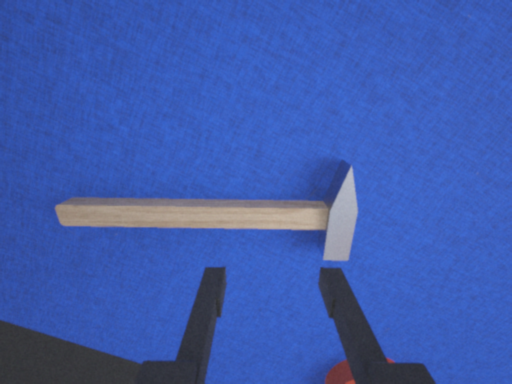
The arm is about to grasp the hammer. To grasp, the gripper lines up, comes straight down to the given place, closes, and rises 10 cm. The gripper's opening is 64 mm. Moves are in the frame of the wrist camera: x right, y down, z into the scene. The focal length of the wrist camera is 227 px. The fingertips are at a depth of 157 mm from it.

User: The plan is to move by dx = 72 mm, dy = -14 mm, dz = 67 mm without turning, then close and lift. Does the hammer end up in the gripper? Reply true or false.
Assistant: true

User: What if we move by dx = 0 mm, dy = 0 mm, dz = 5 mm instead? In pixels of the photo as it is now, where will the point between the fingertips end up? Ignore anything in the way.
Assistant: (271, 272)

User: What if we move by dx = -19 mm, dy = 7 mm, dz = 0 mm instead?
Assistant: (245, 285)

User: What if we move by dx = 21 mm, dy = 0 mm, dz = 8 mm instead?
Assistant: (300, 271)

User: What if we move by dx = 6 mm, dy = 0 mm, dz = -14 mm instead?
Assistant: (284, 283)
